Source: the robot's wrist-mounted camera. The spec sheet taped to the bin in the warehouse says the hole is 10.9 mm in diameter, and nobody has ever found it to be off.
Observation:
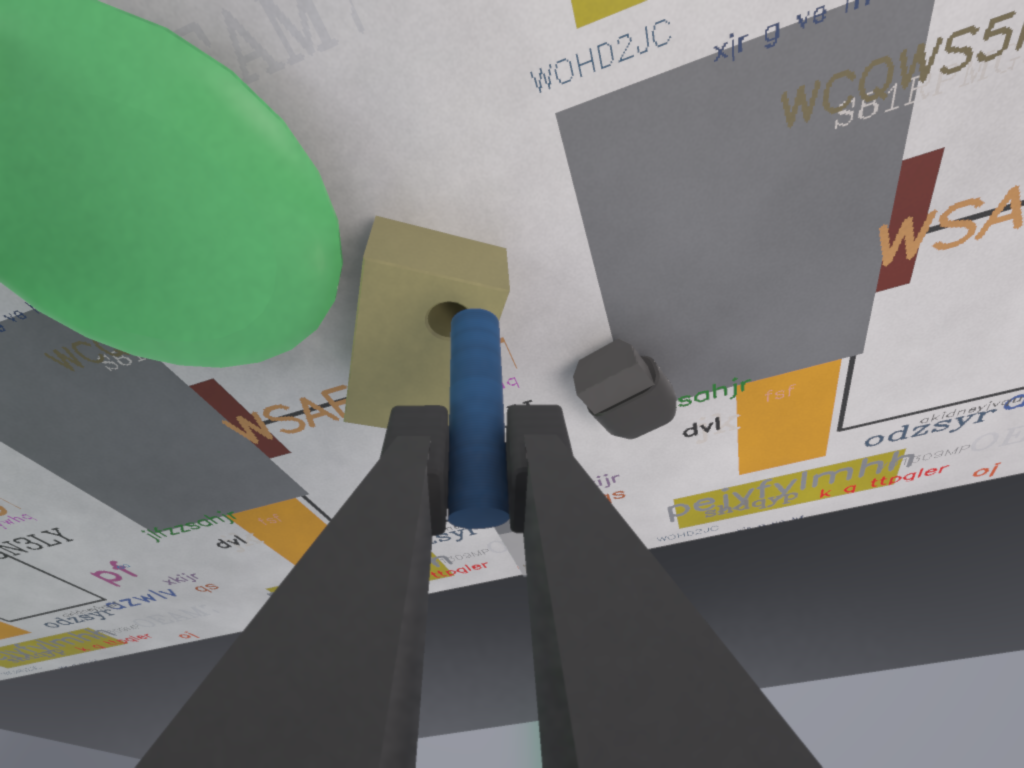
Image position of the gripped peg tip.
[475, 324]
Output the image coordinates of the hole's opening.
[450, 321]
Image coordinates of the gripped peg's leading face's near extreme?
[476, 308]
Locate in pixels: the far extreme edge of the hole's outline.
[449, 338]
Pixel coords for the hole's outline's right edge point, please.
[472, 322]
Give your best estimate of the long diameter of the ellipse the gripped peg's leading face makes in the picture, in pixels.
48
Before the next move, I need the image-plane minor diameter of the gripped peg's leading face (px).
32
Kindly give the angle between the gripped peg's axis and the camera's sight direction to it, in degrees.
49
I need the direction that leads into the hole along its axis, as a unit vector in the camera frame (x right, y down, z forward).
[-0.05, -0.70, 0.72]
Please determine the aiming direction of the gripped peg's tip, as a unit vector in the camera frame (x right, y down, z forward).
[-0.05, -0.82, 0.56]
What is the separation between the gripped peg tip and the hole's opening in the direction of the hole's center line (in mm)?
13.9
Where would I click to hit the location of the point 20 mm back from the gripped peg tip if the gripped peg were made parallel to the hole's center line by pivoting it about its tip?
[475, 391]
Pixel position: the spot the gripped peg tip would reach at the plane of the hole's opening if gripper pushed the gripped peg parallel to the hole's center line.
[475, 288]
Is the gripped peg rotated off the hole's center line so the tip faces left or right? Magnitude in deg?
1° left
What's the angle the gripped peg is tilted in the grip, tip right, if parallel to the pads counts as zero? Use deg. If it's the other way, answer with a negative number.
-1
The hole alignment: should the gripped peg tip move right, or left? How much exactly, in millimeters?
5.7 mm left
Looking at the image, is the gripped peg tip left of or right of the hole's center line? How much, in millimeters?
5.7 mm right
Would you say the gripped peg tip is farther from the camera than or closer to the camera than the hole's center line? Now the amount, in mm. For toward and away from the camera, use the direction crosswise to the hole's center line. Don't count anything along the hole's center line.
10.0 mm closer
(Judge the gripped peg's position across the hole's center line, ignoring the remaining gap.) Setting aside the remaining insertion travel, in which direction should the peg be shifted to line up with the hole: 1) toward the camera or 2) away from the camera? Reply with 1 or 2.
2
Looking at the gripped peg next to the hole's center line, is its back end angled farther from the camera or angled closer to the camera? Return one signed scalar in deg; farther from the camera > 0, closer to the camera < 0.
11
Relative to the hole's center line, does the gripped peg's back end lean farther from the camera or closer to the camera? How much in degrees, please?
11° farther
